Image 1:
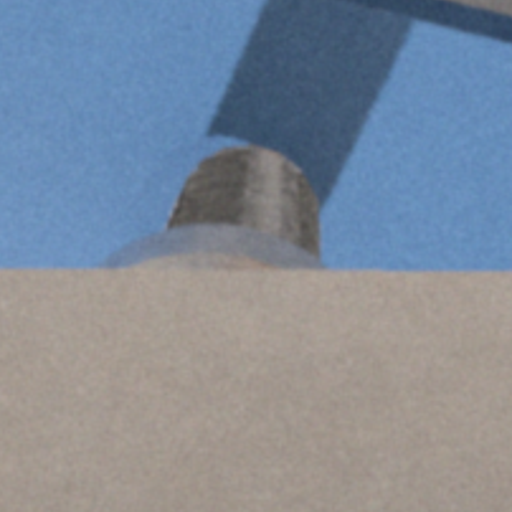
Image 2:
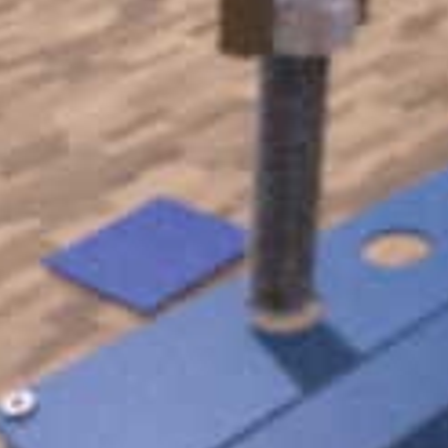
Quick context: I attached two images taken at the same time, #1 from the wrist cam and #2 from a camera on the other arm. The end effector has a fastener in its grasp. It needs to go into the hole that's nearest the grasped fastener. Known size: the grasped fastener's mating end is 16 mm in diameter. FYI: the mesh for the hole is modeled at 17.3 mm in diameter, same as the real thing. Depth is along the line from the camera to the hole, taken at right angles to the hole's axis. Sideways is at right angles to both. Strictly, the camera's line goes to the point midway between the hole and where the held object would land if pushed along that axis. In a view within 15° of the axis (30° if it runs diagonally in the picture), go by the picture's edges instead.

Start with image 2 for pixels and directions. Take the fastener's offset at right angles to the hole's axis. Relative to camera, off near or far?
Near
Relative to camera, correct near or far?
Far
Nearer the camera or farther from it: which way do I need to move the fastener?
Farther from it.
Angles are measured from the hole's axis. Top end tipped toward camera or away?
away
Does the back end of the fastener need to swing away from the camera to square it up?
No
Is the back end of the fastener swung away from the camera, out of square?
Yes
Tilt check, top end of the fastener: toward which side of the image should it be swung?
Left
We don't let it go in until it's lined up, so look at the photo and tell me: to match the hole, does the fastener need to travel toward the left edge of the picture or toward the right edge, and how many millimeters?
Toward the right edge, 1.7 mm
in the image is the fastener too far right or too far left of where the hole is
too far left
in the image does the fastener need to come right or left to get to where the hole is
right
